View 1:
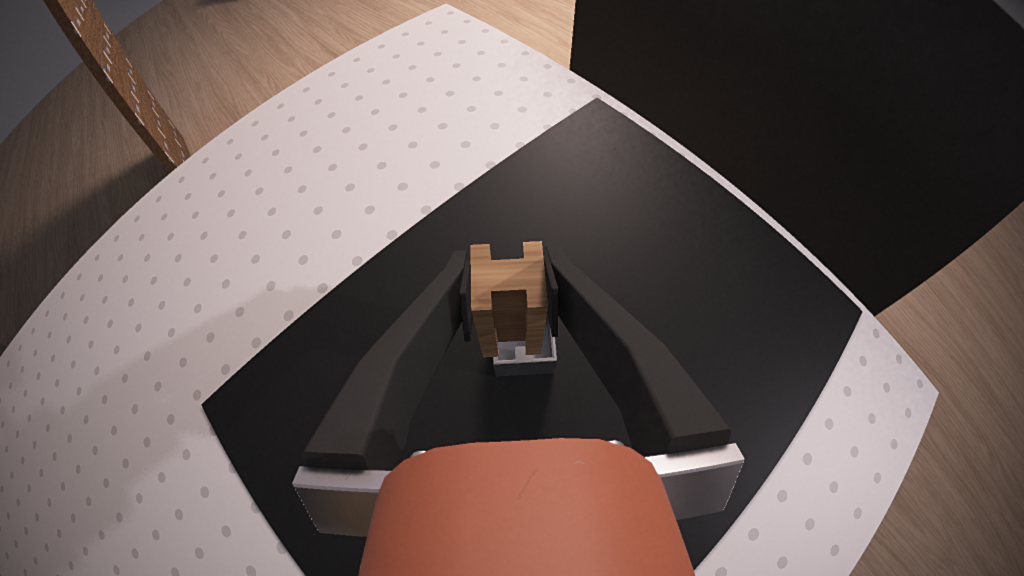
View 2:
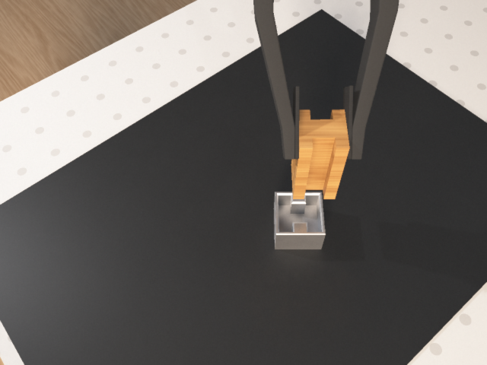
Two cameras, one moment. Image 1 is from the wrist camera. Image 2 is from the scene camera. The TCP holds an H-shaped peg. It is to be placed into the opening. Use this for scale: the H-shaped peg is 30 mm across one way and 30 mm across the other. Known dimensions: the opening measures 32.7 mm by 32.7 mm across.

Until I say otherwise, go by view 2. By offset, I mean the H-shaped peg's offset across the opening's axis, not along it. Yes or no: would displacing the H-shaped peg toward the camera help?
Yes
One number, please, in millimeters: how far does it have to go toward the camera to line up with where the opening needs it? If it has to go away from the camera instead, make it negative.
+10.4 mm
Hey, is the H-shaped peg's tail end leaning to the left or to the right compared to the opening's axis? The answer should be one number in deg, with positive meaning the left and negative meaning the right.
0.0
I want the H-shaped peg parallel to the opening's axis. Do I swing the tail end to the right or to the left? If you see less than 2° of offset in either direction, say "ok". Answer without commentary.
ok
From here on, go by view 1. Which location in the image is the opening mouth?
(523, 332)
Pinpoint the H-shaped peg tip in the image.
(510, 329)
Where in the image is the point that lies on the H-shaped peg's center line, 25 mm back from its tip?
(509, 310)
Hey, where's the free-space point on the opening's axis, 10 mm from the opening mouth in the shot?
(523, 326)
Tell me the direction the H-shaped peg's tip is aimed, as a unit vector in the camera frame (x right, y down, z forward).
[0.02, 0.43, 0.90]
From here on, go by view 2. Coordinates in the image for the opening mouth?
(299, 212)
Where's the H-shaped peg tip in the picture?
(312, 181)
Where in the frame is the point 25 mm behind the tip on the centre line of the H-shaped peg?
(316, 162)
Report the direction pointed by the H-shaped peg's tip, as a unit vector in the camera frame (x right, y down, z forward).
[0.03, 0.52, 0.85]
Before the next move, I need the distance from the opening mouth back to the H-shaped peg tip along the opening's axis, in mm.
31.6
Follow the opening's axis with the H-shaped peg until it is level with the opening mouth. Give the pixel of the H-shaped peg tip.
(308, 202)
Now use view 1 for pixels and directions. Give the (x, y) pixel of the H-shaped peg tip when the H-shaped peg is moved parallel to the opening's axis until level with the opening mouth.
(511, 347)
